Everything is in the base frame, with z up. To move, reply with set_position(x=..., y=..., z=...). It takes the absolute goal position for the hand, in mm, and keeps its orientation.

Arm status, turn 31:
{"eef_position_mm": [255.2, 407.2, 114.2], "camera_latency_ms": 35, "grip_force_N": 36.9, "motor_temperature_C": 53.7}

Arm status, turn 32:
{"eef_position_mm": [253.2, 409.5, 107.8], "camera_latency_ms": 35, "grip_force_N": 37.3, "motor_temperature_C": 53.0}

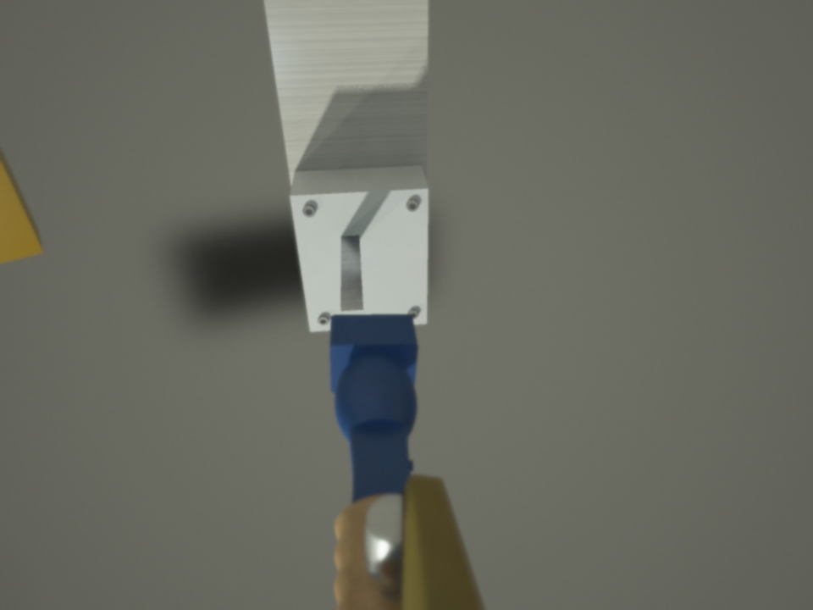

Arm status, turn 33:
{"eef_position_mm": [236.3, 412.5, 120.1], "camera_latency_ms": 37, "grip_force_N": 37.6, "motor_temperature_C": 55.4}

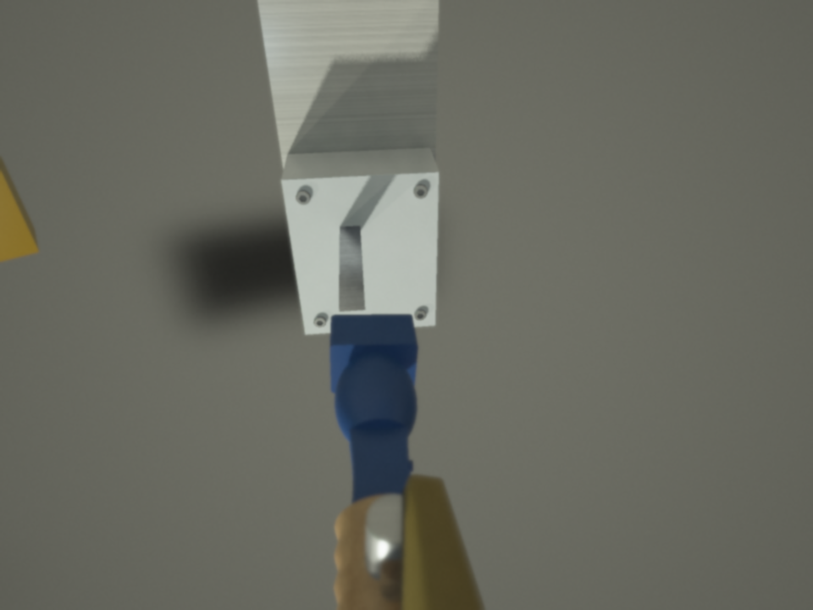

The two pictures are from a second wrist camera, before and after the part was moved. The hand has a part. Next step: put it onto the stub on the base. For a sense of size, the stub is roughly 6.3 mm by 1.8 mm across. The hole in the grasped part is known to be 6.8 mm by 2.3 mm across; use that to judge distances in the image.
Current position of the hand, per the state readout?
[236.3, 412.5, 120.1]
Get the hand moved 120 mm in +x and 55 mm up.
set_position(x=356.3, y=412.5, z=175.1)
